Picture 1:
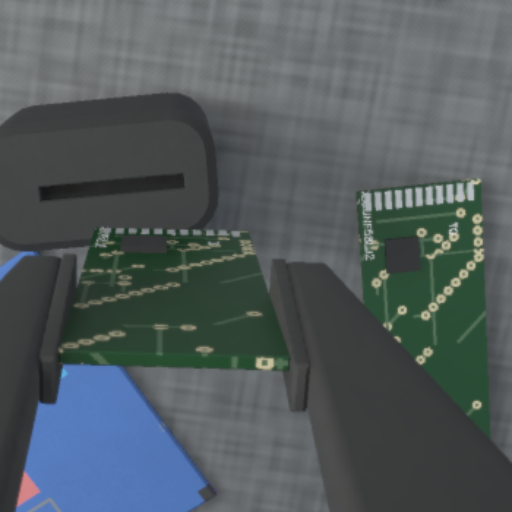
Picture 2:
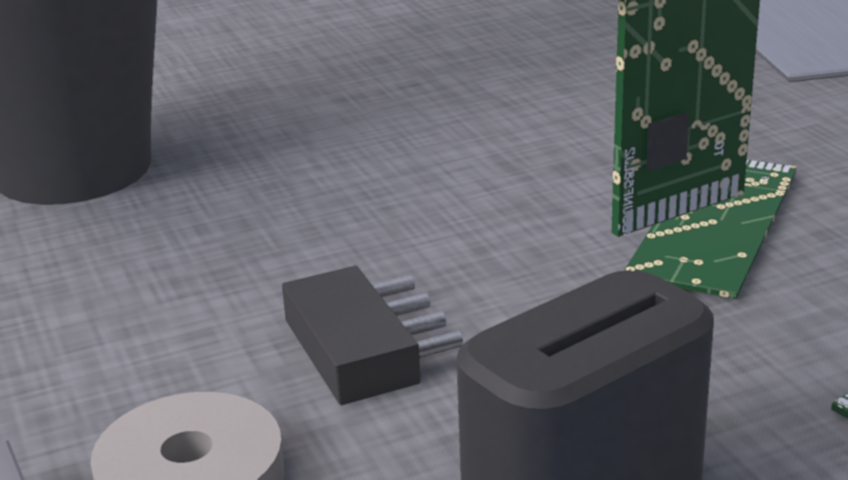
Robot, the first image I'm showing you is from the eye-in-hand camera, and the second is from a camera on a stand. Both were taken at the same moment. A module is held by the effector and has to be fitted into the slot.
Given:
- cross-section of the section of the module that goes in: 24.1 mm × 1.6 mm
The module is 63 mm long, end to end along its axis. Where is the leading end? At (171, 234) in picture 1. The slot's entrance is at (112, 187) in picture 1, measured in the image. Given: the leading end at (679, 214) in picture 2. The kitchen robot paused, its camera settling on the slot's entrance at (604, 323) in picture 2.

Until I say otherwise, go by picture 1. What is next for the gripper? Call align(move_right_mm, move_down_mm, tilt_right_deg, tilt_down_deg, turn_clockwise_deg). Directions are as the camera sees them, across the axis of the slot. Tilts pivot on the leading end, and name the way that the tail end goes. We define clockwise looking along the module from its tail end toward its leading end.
align(-10.2, -4.2, 0, 0, -7)
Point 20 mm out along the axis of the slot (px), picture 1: (105, 209)
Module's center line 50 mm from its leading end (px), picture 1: (173, 325)
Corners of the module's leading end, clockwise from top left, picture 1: (95, 227), (248, 230), (247, 240), (94, 237)
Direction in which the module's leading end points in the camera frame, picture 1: [0.04, -0.26, 0.97]
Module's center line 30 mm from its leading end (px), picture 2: (690, 22)
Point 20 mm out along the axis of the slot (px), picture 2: (607, 208)
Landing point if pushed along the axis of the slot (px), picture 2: (673, 315)
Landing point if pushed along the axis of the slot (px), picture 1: (170, 212)

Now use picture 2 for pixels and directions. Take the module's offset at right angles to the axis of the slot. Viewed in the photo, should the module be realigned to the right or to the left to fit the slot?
Left
